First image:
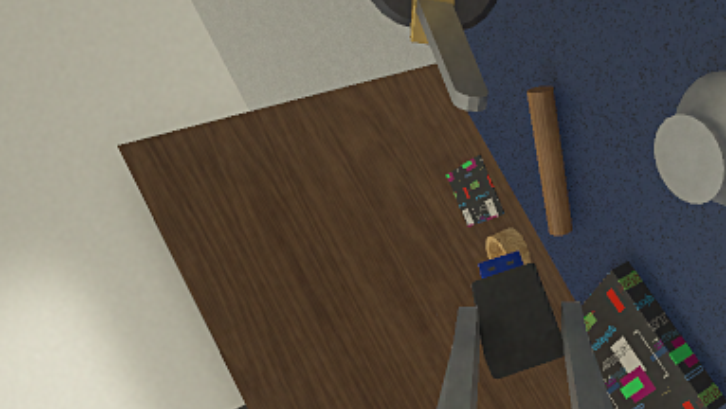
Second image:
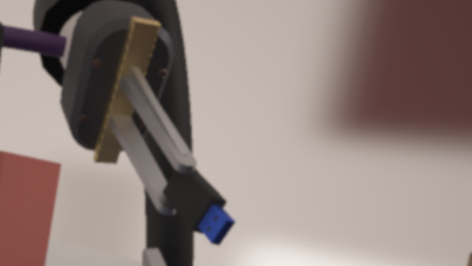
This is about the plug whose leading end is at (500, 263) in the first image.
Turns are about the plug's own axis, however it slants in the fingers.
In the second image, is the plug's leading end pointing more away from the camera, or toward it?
Toward
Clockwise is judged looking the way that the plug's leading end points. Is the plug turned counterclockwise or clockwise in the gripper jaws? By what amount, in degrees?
Counterclockwise, 14 deg
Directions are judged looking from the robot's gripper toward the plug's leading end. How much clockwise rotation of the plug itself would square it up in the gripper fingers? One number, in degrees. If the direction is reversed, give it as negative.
14
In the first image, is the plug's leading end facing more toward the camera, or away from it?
Away
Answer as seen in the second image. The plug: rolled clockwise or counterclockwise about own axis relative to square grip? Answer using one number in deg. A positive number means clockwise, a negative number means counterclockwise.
14
